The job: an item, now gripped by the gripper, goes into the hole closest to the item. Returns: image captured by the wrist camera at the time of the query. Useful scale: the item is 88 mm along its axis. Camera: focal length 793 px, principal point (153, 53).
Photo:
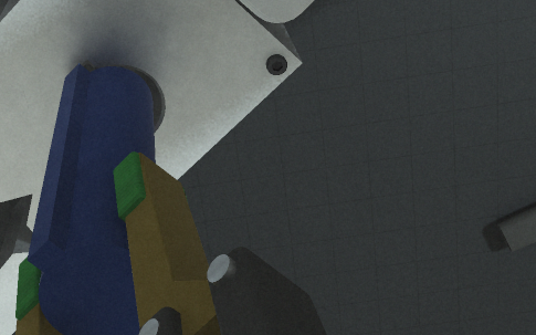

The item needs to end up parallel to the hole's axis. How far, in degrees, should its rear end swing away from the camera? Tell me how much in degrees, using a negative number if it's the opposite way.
0
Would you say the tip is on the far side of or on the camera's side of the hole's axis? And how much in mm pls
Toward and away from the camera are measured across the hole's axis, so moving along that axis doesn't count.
camera's side, 1.6 mm
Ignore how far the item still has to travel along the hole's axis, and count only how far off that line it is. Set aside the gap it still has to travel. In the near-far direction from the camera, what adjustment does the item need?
Move it farther from the camera.
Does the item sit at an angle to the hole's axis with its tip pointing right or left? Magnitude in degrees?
left, 1°
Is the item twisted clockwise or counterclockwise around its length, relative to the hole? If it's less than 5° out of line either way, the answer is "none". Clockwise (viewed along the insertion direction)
none
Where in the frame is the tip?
(112, 103)
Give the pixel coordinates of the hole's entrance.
(120, 106)
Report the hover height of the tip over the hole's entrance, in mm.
1.7 mm
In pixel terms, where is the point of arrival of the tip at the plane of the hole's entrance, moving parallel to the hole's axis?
(112, 101)
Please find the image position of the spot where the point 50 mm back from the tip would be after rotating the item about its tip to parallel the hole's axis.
(104, 191)
